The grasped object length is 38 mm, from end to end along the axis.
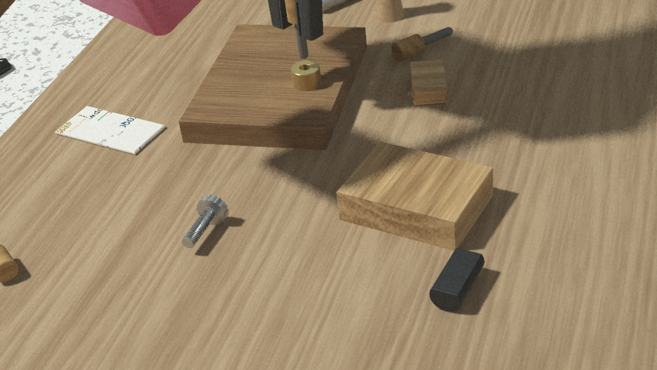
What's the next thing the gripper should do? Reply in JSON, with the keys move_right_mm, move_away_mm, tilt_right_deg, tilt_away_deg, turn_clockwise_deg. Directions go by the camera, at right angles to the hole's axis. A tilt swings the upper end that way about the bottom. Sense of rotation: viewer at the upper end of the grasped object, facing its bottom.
{"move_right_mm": -0.1, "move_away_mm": -0.1, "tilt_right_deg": 1, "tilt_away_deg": 0, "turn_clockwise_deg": 0}
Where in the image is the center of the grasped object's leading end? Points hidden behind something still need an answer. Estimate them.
(304, 58)
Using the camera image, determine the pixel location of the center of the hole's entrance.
(305, 67)
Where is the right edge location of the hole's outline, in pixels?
(310, 66)
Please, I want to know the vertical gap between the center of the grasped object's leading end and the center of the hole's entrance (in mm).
5.2
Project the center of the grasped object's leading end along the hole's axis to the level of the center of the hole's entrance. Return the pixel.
(305, 67)
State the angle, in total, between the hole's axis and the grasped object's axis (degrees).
1
